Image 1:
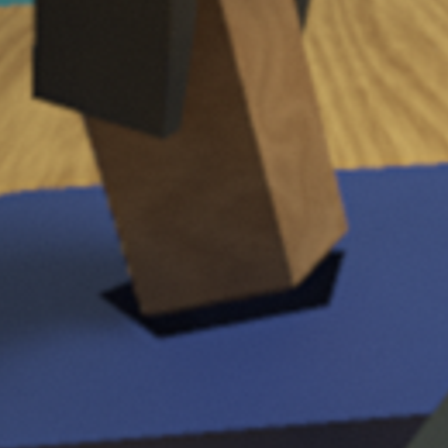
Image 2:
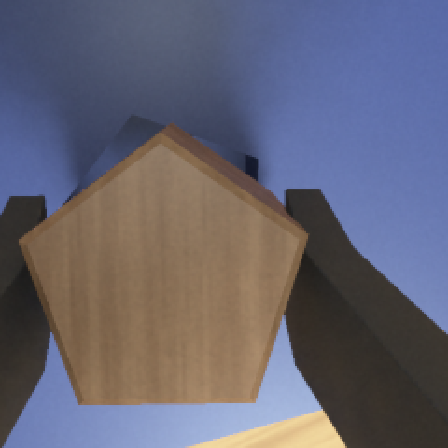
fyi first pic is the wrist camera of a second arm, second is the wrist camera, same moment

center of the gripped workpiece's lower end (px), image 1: (235, 268)
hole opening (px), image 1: (231, 284)
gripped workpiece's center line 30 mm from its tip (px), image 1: (191, 107)
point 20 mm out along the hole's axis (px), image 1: (214, 176)
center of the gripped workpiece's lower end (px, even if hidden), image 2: (174, 225)
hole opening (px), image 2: (164, 221)
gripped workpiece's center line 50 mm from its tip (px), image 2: (166, 272)
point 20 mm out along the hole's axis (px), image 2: (164, 247)
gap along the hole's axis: 2 mm
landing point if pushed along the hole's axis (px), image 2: (174, 222)
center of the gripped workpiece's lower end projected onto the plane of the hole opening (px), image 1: (237, 280)
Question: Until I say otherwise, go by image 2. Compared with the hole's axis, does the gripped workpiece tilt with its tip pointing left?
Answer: no
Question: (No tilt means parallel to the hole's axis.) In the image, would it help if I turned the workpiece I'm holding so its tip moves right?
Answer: No
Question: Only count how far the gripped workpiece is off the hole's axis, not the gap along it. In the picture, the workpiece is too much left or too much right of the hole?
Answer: Too much right
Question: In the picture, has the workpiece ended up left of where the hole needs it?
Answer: No
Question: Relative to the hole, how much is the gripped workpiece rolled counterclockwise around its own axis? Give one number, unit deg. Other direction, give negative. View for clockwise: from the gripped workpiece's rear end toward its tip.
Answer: -15.0
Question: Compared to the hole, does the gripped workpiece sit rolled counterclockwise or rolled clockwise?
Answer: clockwise
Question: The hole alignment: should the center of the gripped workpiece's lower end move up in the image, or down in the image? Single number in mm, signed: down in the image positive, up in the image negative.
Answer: 0
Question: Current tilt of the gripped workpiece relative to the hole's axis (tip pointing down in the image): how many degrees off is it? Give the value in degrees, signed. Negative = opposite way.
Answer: 6.0
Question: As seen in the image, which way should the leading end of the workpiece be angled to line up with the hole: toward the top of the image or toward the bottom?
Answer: top
